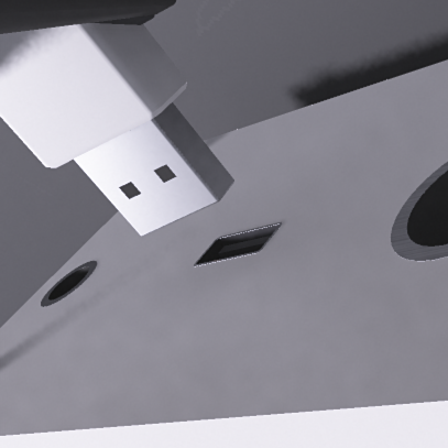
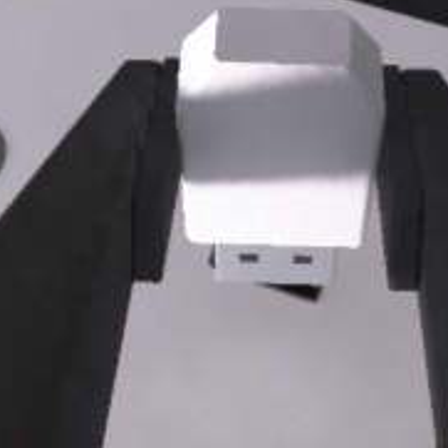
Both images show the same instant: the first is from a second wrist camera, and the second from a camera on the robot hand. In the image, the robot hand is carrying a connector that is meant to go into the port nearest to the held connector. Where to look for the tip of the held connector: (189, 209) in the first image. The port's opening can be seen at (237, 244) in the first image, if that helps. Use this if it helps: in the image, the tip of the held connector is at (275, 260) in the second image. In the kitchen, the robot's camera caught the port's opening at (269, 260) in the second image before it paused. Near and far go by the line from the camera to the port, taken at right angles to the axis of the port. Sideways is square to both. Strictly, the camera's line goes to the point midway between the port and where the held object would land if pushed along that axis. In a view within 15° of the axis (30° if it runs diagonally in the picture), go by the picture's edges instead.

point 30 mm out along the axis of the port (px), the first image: (65, 47)
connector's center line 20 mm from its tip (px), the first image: (71, 68)
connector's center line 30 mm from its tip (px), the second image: (280, 102)
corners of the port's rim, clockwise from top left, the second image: (224, 221), (327, 256), (316, 301), (209, 264)
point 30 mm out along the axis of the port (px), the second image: (274, 129)
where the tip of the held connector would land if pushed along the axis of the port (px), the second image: (274, 290)
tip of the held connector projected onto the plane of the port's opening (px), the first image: (232, 258)
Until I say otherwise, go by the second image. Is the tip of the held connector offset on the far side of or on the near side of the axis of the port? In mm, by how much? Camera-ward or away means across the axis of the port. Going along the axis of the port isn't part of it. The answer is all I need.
near side, 3.0 mm
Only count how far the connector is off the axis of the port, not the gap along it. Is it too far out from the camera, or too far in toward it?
Too far in toward the camera, 3.0 mm.
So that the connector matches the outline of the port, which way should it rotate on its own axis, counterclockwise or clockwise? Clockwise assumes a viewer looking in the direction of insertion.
clockwise
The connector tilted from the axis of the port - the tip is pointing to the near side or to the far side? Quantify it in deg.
near side, 2.7°
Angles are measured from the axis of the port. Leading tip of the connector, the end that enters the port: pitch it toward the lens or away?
Away
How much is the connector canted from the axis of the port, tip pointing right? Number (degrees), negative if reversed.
0.6
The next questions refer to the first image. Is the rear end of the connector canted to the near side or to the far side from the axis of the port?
far side
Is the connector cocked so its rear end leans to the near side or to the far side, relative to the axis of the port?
far side
